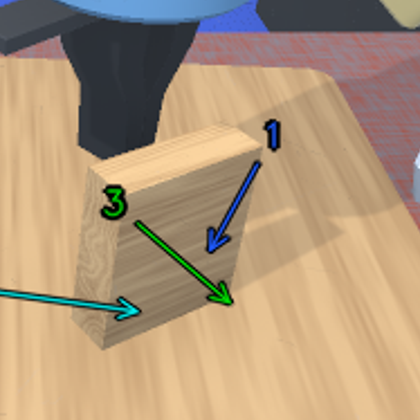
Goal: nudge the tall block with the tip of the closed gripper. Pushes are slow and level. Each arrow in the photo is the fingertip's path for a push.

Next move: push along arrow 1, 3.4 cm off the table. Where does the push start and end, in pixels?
From (257, 164) to (210, 249)

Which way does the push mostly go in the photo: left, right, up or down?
down

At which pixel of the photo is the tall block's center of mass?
(163, 235)

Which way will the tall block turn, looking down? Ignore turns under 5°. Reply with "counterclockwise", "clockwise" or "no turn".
clockwise
